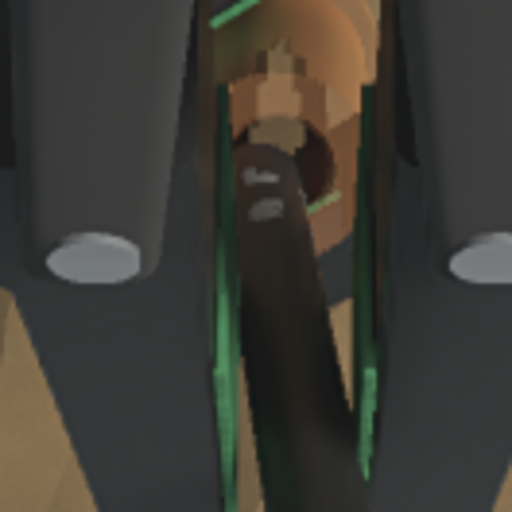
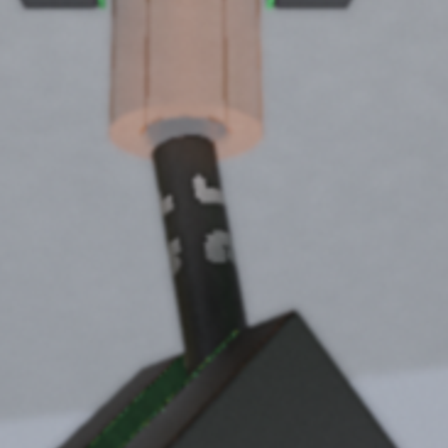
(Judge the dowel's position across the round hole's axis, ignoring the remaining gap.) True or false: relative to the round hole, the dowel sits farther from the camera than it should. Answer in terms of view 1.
True
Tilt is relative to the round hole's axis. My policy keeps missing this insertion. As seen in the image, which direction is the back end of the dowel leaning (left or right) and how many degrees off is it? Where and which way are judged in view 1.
Right, 6 degrees
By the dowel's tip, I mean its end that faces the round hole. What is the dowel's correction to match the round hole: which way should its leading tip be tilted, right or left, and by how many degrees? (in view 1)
Right, 6 degrees
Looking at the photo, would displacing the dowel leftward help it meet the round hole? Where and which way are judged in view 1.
No
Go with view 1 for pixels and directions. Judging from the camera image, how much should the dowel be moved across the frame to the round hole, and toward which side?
1.5 mm toward the right
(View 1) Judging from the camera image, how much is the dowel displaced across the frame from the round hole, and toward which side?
1.5 mm toward the left
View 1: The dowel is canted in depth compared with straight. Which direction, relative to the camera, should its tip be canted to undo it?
Away from the camera
